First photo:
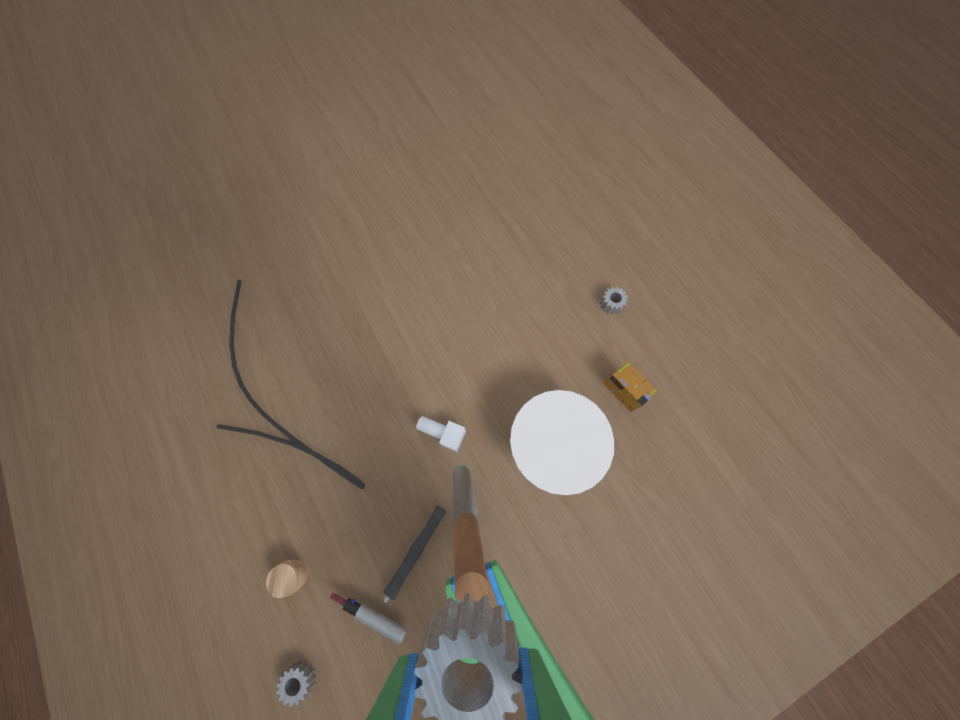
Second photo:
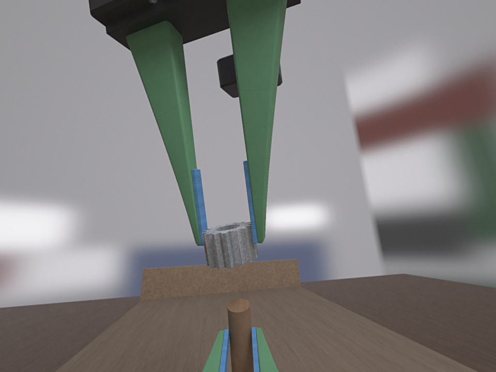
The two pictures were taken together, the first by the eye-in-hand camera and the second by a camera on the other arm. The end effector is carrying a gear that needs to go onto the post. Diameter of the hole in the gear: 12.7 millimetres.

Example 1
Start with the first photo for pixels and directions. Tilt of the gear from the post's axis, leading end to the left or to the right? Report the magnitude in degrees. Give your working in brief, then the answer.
Leading end at (471, 640)
10 mm back along its center line: (469, 666)
If it were straight, that would be at (473, 666)
The difference has a component of 4.1 px to the left
At about 3.93 px/mm, that's 4.1 / 3.93 = 1.0 mm
Its back end leans asin(1.0 / 10) = 6° that way, so its leading end points to the right
Final answer: 6° right
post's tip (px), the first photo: (471, 589)
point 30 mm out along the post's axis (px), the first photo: (476, 650)
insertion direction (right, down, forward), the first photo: [-0.07, 0.03, 1.00]
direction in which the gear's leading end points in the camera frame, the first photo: [0.04, 0.03, 1.00]
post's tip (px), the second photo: (238, 305)
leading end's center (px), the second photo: (232, 258)
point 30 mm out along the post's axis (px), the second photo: (234, 247)
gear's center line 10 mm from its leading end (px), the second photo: (229, 239)
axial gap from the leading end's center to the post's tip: 24.6 mm
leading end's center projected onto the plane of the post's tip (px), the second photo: (235, 305)
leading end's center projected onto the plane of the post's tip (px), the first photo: (468, 592)
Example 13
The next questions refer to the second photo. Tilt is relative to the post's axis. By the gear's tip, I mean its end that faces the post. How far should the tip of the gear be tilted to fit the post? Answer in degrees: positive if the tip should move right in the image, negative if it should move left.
-5°
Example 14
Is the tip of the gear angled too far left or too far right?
Too far right
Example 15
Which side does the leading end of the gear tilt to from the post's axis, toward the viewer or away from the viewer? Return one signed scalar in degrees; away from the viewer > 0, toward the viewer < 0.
-3
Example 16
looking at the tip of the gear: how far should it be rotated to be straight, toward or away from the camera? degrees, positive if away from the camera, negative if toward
+3°
